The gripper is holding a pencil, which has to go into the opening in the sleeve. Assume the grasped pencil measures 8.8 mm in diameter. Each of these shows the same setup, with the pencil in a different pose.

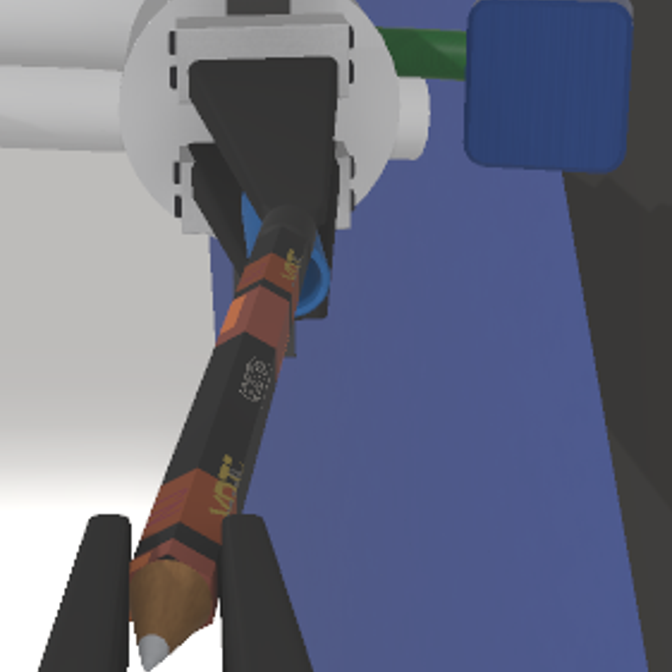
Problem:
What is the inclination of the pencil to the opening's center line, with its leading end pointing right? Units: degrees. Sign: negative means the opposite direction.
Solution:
9
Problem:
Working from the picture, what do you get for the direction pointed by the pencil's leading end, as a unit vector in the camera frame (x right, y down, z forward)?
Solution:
[0.14, -0.23, 0.96]

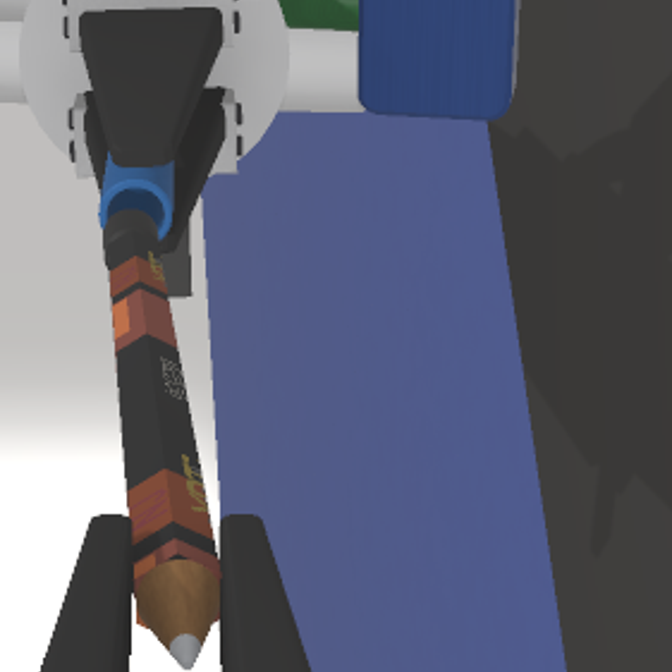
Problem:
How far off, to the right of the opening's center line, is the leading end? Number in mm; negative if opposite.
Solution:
-0.6
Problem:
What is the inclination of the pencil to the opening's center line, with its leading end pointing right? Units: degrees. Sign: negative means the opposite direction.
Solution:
-4
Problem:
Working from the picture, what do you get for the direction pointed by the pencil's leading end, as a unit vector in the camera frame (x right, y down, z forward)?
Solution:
[-0.09, -0.22, 0.97]

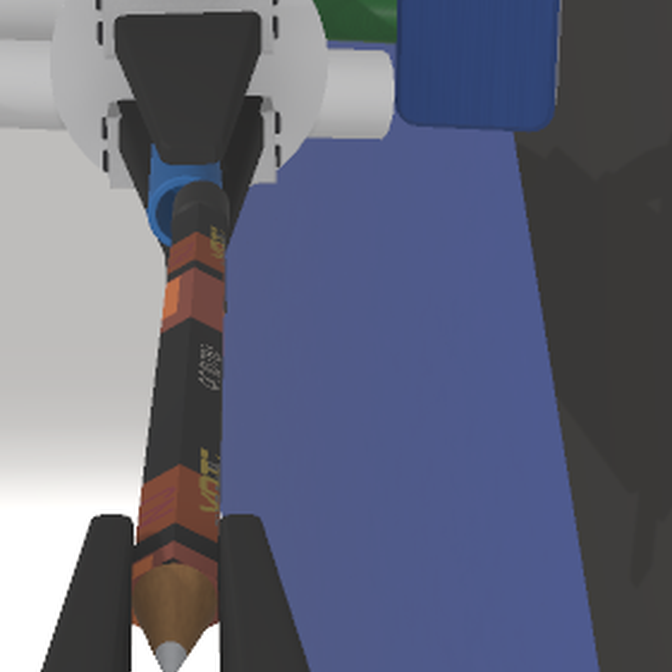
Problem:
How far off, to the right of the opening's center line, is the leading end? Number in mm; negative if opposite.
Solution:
2.6
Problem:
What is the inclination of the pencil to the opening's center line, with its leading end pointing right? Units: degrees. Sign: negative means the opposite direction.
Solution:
2
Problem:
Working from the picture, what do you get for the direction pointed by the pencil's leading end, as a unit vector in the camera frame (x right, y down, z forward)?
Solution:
[0.01, -0.27, 0.96]

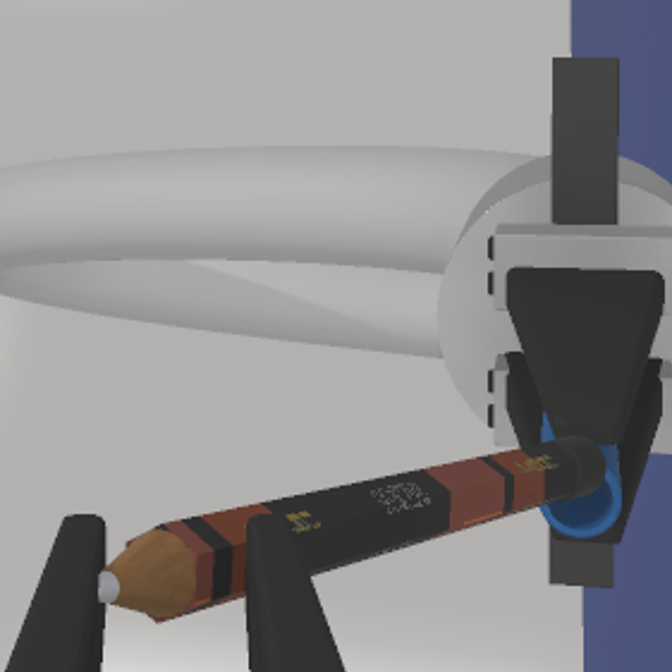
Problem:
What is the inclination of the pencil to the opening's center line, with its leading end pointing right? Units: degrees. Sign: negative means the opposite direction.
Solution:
19
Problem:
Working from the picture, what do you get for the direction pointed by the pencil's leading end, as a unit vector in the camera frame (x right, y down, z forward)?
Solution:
[0.52, 0.09, 0.85]

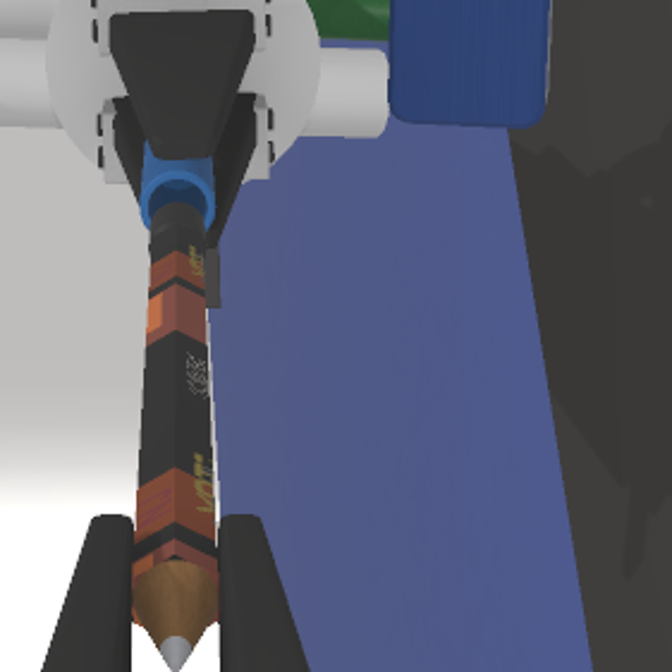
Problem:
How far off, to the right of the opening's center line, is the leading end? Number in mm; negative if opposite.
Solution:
0.0
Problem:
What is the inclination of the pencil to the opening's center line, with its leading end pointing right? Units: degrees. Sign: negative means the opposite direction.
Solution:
0
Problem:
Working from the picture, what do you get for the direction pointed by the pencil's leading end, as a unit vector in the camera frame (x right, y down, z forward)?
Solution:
[-0.02, -0.23, 0.97]

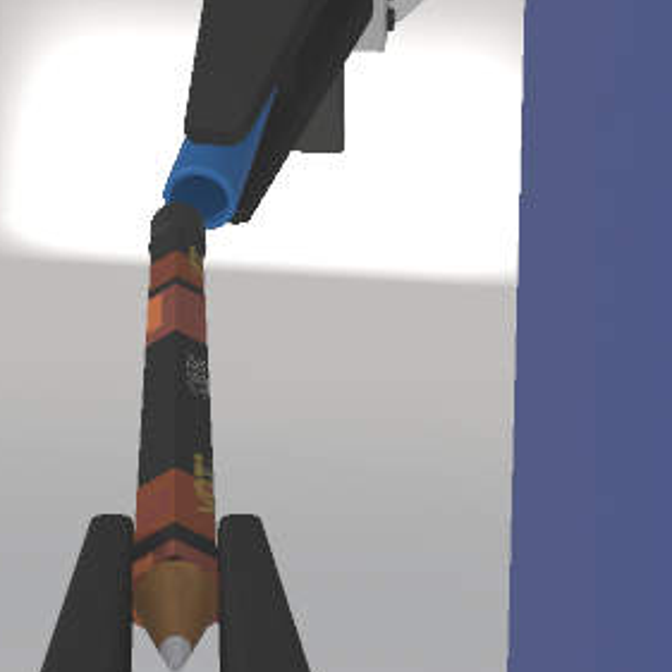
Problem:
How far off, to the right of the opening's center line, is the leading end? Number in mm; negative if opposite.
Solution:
-1.7
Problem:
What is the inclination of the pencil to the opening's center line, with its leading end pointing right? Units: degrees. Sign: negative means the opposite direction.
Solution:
-6
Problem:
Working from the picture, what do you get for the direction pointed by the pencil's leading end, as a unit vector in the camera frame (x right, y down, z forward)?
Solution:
[-0.02, -0.23, 0.97]

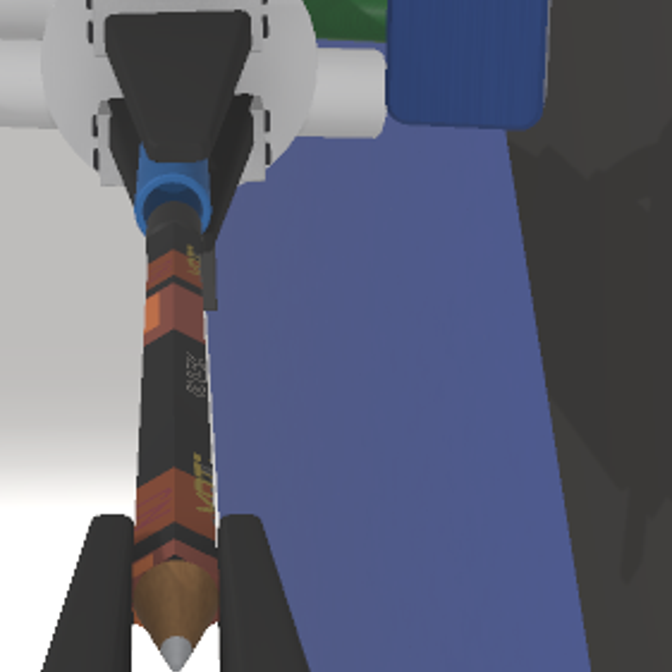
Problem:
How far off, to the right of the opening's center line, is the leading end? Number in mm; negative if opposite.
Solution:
0.3
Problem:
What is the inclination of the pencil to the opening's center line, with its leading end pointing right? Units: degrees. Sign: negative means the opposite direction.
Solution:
0
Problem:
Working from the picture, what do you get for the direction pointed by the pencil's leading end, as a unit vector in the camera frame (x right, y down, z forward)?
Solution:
[-0.03, -0.24, 0.97]

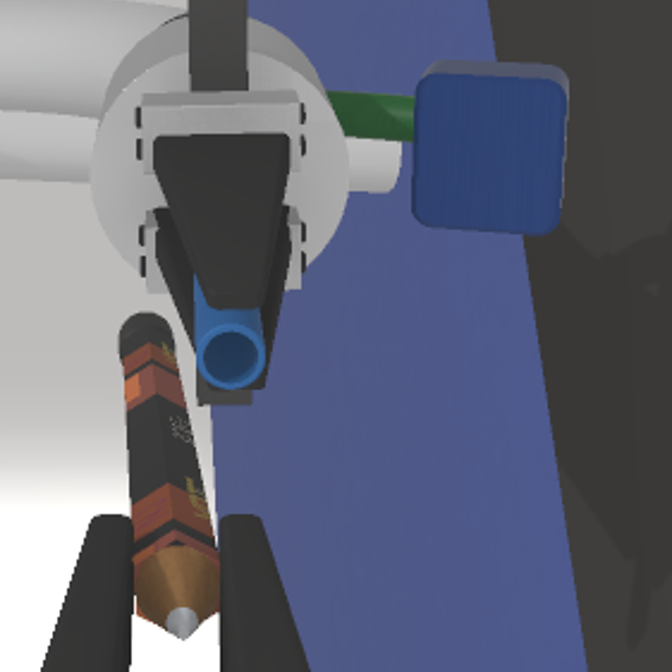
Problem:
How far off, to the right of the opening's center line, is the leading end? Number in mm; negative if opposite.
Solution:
-14.4
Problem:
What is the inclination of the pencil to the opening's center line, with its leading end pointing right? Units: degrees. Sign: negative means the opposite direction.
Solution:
-3
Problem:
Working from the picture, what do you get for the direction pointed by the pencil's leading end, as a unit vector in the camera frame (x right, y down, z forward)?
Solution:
[-0.07, -0.07, 1.00]
